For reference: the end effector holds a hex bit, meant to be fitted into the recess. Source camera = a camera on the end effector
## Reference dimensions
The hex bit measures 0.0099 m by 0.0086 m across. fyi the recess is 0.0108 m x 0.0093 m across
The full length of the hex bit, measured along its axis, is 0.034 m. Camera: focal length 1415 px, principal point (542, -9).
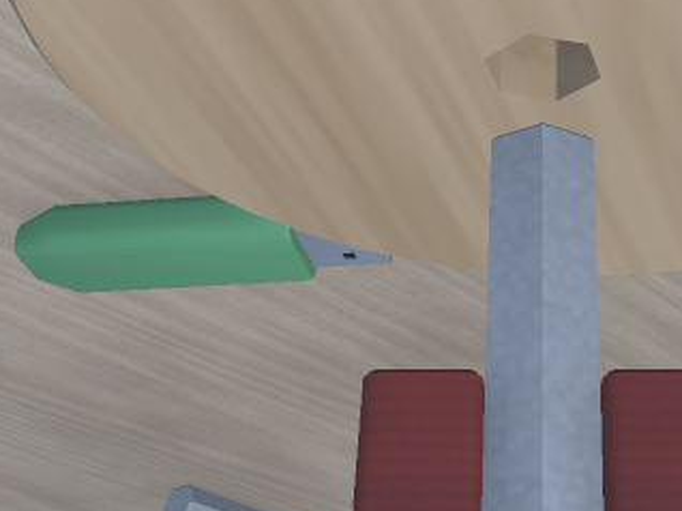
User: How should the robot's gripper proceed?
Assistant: Turn the hex bit 14° counterclockwise, as seen from its tail end. Then push it straight in.
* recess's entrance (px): (543, 68)
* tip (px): (542, 149)
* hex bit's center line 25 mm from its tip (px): (542, 440)
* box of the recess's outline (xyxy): [486, 35, 599, 99]
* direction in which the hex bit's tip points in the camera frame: [0.00, -0.80, 0.61]
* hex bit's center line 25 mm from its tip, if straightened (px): (542, 440)
